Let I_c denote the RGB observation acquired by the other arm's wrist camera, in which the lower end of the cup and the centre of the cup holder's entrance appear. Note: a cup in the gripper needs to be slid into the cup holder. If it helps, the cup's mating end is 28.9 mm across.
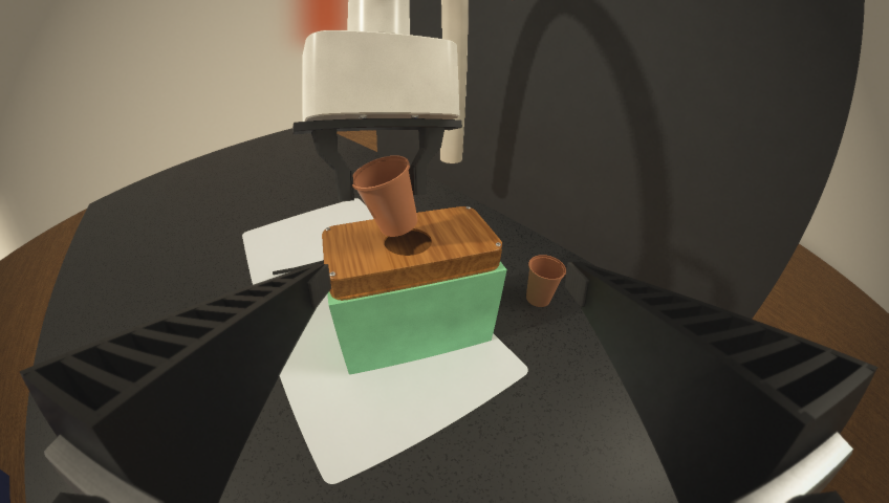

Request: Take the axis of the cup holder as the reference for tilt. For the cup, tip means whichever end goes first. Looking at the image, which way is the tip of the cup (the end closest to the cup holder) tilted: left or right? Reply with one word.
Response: right

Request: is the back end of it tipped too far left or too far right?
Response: left

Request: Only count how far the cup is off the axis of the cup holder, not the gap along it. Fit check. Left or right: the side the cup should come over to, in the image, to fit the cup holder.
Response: Right

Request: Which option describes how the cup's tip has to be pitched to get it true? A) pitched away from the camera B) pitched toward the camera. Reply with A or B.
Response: B

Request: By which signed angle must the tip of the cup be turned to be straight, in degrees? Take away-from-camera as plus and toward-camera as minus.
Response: -5°
